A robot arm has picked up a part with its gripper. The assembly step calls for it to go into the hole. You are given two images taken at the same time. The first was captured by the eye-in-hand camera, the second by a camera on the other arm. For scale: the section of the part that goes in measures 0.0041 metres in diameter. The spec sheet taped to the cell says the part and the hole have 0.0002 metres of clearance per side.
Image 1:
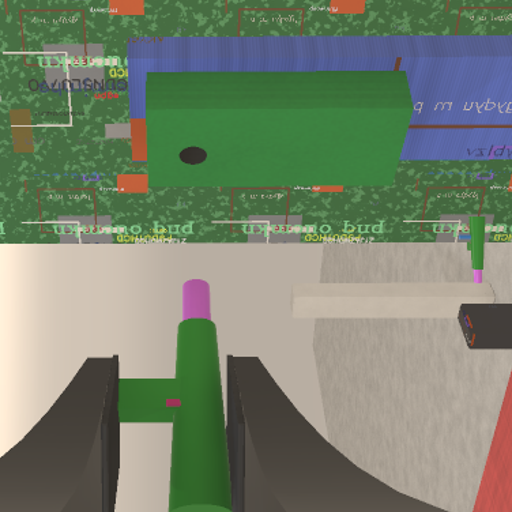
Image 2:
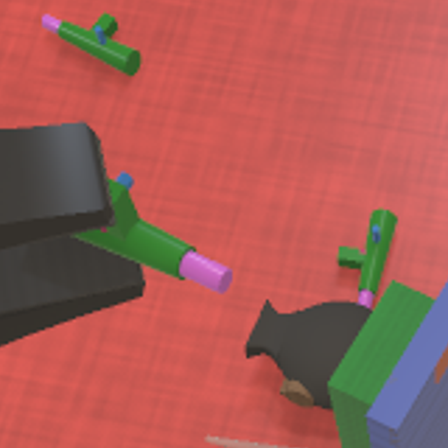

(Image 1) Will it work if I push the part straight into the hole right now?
Yes. It's lined up and straight, so guide it straight in.
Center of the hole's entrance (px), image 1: (193, 155)
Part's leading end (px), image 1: (195, 286)
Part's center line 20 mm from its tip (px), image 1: (198, 413)
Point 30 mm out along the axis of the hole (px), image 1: (196, 315)
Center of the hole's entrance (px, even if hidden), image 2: (369, 348)
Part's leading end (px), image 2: (225, 281)
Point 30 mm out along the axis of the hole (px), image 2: (198, 268)
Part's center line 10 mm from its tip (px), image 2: (170, 255)
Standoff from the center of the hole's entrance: 25.1 mm
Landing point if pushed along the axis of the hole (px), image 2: (369, 348)
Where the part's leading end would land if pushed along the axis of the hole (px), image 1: (193, 155)
